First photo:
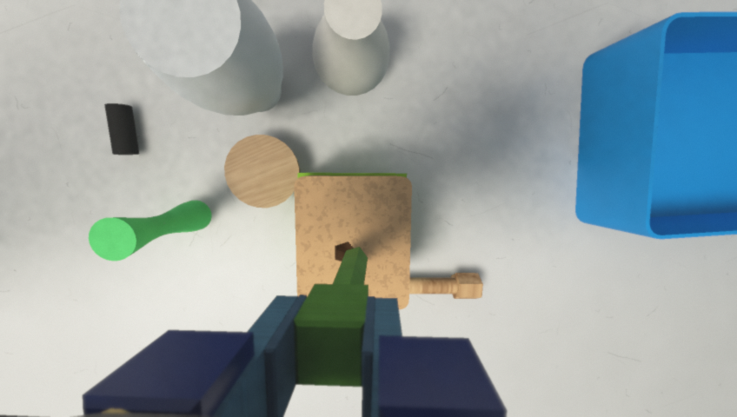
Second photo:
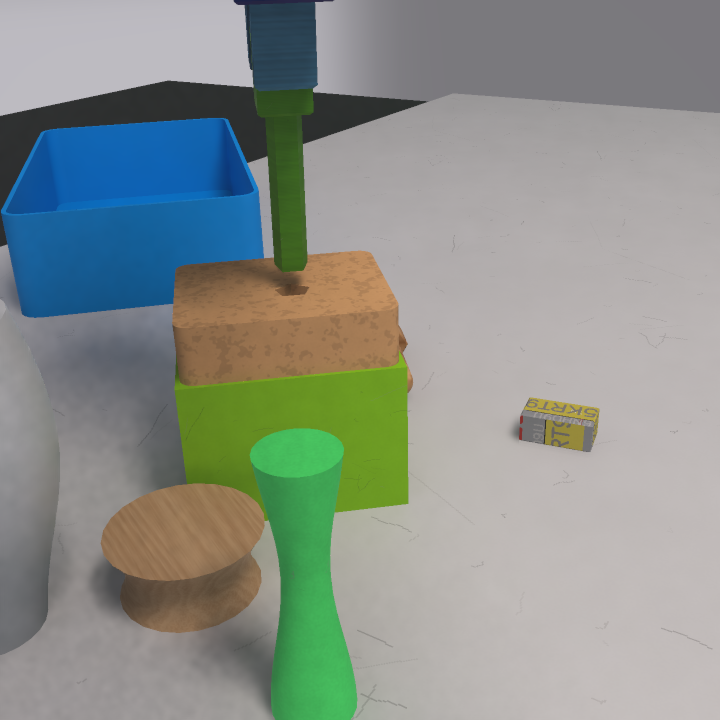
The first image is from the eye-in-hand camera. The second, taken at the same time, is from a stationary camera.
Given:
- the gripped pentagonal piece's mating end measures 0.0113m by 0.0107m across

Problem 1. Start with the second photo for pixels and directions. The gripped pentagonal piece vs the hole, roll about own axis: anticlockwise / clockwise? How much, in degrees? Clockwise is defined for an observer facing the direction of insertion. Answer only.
0°

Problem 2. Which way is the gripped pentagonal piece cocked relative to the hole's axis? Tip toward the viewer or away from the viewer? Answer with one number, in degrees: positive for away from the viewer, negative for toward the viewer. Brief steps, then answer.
Tip at (291, 265)
50 mm back along its center line: (283, 117)
If it were straight, that would be at (281, 113)
The difference has a component of 3.4 px toward the viewer
At about 0.61 px/mm, that's 3.4 / 0.61 = 5.6 mm
Its back end leans asin(5.6 / 50) = 6° that way, so its tip points away from the viewer
So: 6

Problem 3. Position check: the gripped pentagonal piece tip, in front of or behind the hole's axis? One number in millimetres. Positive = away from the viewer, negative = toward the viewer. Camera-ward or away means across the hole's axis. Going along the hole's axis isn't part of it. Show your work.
The second photo: tip at (291, 265), hole at (292, 289)
The first photo: tip at (355, 257), hole at (344, 252)
Let g be the gap along the axis, d the offset away from the second photo's camera, and s the offset to the right in the second photo
s ≈ 0.3 mm
In the second photo it looks 8.2 mm out along the axis: 0.93 g + 0.36 d = 8.2
In the first photo it looks 5.5 mm across the axis (right is positive): 1.0 d - 0.04 s = 5.5
Solving: g = 6.7 mm, d = 5.5 mm
So: 5.5
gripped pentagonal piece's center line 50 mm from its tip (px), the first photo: (343, 304)
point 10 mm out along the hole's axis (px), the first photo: (344, 258)
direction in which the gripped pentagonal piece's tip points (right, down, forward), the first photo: [0.04, -0.13, 0.99]
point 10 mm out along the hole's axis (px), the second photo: (290, 261)
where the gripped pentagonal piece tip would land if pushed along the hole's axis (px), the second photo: (292, 283)
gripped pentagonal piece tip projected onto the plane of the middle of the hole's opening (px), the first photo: (355, 253)

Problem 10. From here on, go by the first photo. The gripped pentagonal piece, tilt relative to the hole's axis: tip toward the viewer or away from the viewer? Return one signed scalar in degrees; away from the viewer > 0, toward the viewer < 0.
0
